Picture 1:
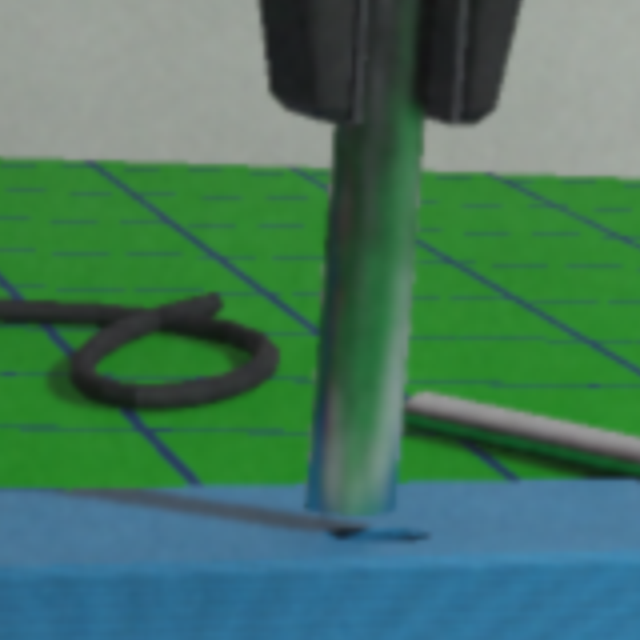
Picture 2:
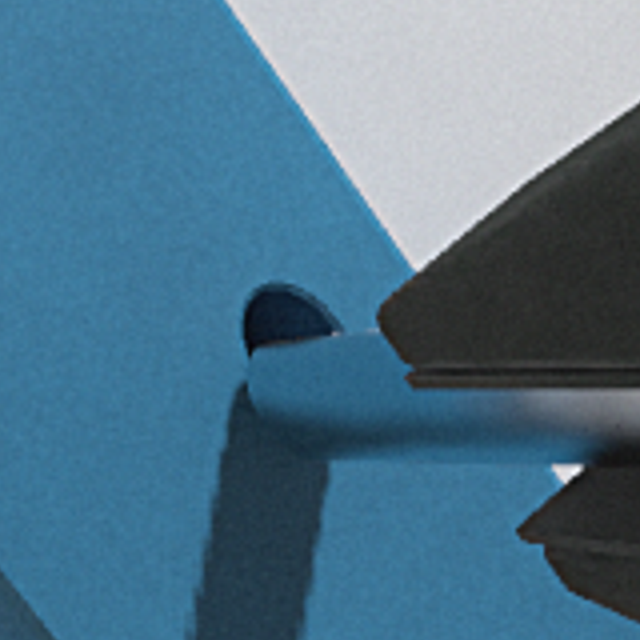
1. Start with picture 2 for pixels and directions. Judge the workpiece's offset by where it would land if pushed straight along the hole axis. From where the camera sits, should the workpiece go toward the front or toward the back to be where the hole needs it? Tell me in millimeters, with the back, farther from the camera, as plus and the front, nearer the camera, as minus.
+1.1 mm
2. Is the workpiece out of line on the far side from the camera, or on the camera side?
On the camera side, 1.1 mm.
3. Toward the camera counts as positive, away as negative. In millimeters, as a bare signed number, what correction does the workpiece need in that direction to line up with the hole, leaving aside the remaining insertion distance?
-1.1
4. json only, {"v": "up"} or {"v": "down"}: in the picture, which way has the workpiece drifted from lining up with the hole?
{"v": "down"}
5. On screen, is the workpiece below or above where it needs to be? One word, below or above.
below
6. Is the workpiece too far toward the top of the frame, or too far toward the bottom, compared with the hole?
Too far toward the bottom
